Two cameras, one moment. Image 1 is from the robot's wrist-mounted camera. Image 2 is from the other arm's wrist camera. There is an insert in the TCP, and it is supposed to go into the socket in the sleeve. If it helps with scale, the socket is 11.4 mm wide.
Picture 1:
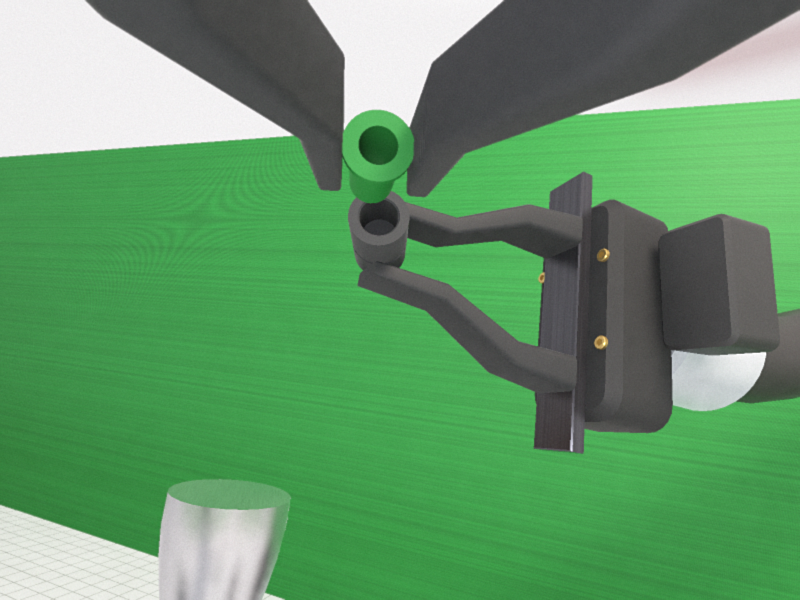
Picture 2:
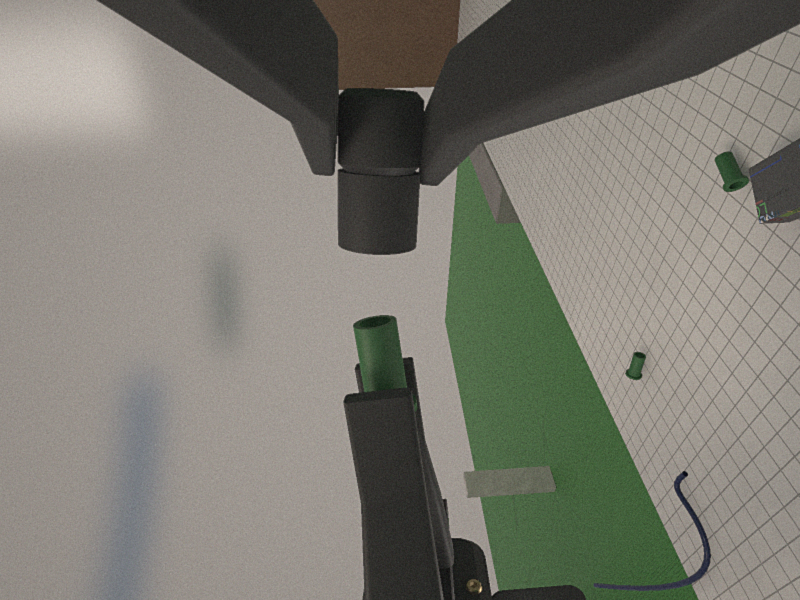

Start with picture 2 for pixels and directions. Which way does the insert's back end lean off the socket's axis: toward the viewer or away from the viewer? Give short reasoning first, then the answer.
Tip at (374, 322)
10 mm back along its center line: (380, 359)
If it were straight, that would be at (373, 358)
The difference has a component of 2.1 px toward the viewer
At about 1.88 px/mm, that's 2.1 / 1.88 = 1.1 mm
Its back end leans asin(1.1 / 10) = 6° that way, so its tip points away from the viewer
Answer: toward

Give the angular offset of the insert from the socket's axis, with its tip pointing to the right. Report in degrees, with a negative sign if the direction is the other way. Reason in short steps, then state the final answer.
Tip at (374, 322)
10 mm back along its center line: (380, 359)
If it were straight, that would be at (373, 358)
The difference has a component of 7.1 px to the right
At about 3.98 px/mm, that's 7.1 / 3.98 = 1.8 mm
Its back end leans asin(1.8 / 10) = 10° that way, so its tip points to the left
Answer: -10

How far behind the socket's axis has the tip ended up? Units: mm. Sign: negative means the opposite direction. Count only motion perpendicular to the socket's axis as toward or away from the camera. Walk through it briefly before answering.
Picture 2: tip at (374, 322), socket at (377, 244)
Picture 1: tip at (371, 181), socket at (378, 216)
Let g be the gap along the axis, d the offset away from picture 2's camera, and s the offset to the right in picture 2
s ≈ -0.1 mm
In picture 2 it looks 18.9 mm out along the axis: 0.97 g - 0.25 d = 18.9
In picture 1 it looks -1.6 mm across the axis (right is positive): -0.99 d - 0.14 s = -1.6
Solving: g = 19.9 mm, d = 1.6 mm
Answer: +1.6
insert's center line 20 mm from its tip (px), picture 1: (376, 152)
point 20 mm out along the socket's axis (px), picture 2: (375, 325)
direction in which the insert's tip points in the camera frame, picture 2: [-0.14, -0.96, -0.25]
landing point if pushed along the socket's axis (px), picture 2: (376, 242)
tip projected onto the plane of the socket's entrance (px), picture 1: (373, 215)

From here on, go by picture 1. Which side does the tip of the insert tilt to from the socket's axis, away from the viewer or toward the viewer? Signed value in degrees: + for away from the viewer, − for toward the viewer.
+11

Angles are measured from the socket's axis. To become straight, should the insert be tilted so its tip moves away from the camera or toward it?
It should be tilted so its tip moves toward the camera.
